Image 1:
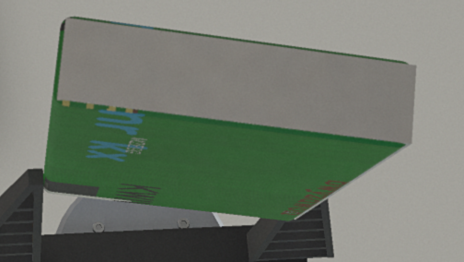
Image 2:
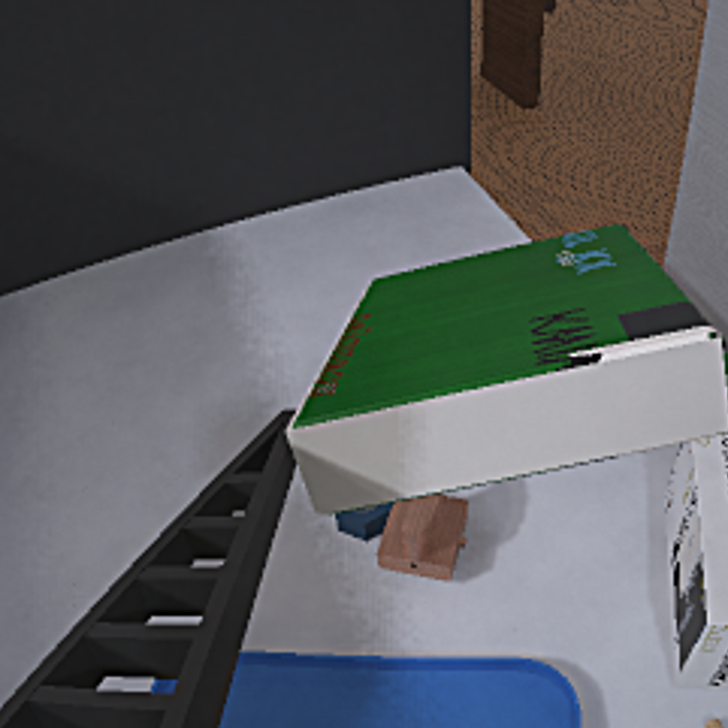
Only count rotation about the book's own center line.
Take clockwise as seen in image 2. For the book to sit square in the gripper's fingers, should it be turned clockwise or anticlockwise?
Clockwise
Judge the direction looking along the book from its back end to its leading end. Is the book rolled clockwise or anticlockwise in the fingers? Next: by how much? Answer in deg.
Anticlockwise, 9°
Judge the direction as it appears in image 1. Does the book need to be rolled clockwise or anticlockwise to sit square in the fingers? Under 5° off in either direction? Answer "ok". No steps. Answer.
Anticlockwise
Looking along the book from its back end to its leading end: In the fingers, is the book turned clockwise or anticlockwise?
Anticlockwise
